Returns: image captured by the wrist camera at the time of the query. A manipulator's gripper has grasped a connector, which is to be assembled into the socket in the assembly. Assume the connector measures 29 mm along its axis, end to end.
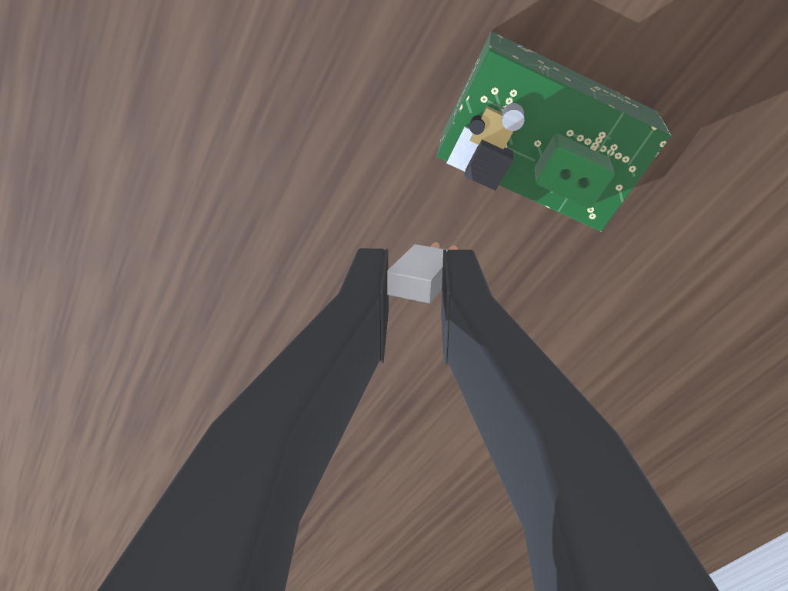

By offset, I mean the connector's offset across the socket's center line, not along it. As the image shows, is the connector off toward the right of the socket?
No
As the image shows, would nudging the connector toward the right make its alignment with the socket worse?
No
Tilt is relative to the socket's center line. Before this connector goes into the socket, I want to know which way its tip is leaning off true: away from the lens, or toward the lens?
Away from the lens
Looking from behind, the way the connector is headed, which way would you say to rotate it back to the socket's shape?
Clockwise.
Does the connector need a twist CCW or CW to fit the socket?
It needs a 23° twist CW.
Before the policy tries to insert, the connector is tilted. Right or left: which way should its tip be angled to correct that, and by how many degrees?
Left, 13 degrees
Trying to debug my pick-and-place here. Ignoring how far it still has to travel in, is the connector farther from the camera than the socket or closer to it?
Farther
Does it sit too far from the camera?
Yes.
